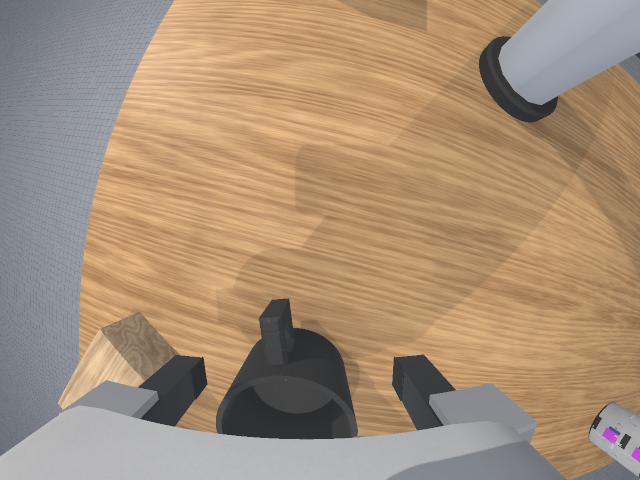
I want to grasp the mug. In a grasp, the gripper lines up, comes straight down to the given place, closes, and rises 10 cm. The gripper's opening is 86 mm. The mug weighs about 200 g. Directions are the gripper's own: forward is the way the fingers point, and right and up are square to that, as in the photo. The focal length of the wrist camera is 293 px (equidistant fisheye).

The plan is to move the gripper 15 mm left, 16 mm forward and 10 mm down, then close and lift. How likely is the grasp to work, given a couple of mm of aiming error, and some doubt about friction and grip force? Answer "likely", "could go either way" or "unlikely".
unlikely

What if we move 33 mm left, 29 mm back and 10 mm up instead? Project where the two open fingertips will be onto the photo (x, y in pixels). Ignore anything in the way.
[109, 367] and [320, 388]

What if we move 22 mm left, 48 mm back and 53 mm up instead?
[79, 267] and [360, 269]
